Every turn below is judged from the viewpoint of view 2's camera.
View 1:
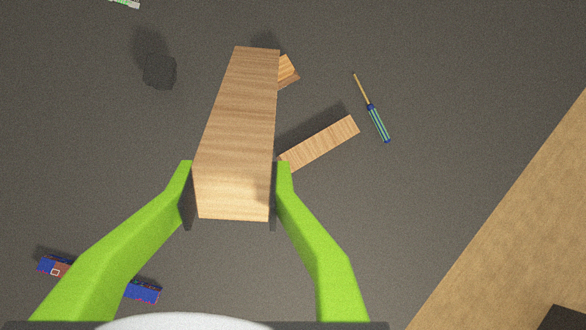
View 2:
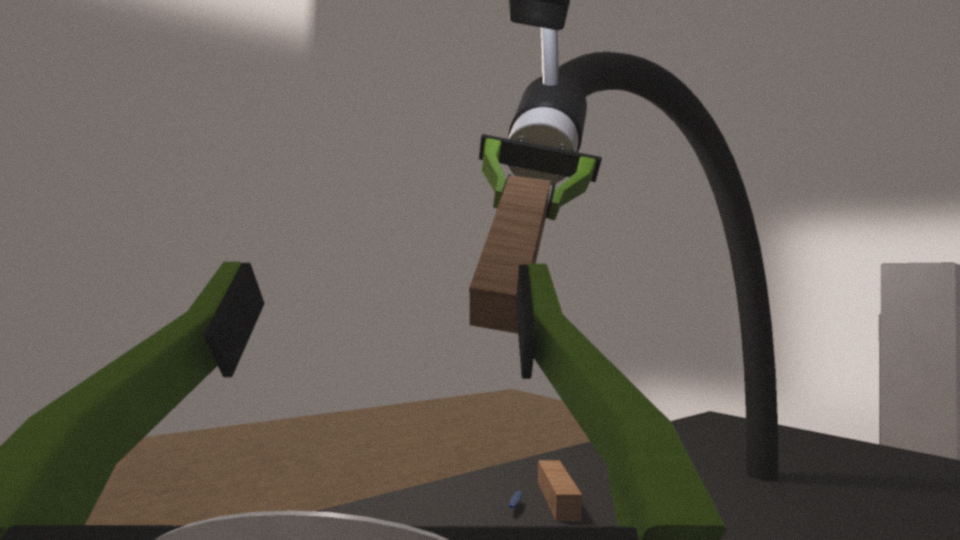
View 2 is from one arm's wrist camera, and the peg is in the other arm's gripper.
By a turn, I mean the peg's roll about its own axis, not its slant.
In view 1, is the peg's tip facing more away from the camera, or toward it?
away

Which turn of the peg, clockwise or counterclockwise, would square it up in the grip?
clockwise
